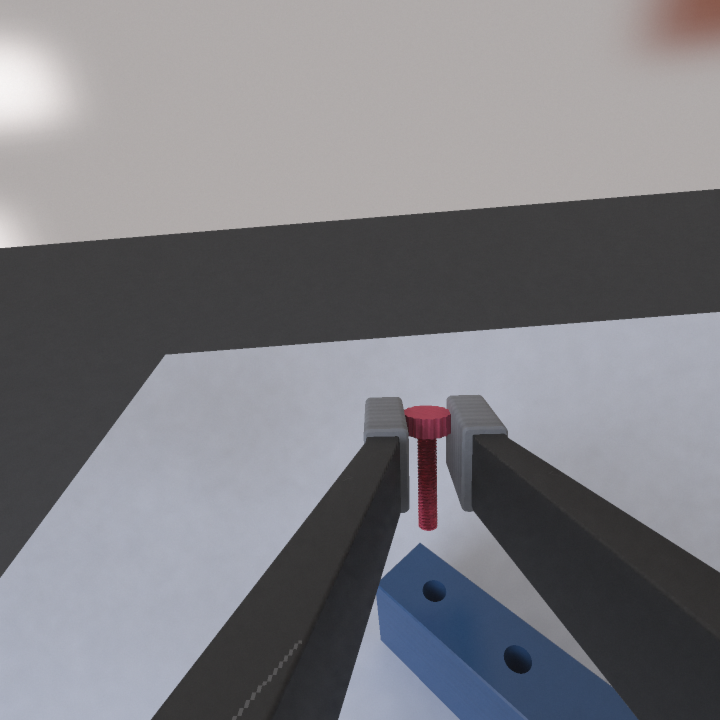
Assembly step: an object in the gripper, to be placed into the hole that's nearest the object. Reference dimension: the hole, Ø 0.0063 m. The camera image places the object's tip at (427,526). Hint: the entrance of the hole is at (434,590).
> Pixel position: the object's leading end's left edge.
(418,525)

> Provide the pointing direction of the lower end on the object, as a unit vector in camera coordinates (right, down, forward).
[0.03, 0.98, 0.17]

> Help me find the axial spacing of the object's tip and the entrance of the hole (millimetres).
19.6 mm

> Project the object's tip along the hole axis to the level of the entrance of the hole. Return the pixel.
(428,574)

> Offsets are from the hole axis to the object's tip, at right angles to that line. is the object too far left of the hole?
yes

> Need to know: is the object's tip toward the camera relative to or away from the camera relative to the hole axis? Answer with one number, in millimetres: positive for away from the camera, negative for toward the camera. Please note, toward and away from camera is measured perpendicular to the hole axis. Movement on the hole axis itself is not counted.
+4.7

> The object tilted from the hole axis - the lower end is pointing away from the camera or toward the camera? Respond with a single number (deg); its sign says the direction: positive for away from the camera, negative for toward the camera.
-19.3

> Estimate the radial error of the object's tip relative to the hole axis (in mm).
4.9 mm
